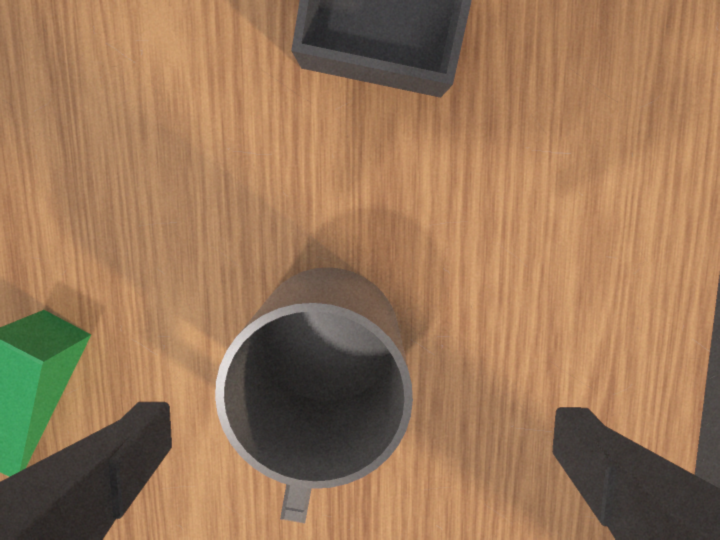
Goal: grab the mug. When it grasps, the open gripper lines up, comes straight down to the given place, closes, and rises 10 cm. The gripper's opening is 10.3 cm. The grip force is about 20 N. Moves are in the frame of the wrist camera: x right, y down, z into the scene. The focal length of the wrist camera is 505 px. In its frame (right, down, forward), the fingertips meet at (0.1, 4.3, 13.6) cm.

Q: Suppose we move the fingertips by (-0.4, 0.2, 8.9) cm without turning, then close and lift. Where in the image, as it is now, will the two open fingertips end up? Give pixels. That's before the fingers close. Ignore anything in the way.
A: (237, 368) and (468, 371)

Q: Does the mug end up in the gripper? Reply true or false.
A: false

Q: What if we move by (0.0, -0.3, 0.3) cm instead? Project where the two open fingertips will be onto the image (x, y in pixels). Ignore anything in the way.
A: (175, 410) and (549, 415)

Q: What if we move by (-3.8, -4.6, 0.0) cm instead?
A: (30, 257) and (411, 261)

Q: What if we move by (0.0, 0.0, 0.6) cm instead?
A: (179, 418) and (544, 423)

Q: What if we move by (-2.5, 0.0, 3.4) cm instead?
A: (134, 394) and (439, 398)

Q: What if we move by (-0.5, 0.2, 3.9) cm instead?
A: (200, 397) and (496, 401)

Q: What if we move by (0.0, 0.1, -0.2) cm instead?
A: (168, 430) and (556, 435)

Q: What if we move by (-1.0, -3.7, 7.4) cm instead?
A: (214, 282) and (462, 285)
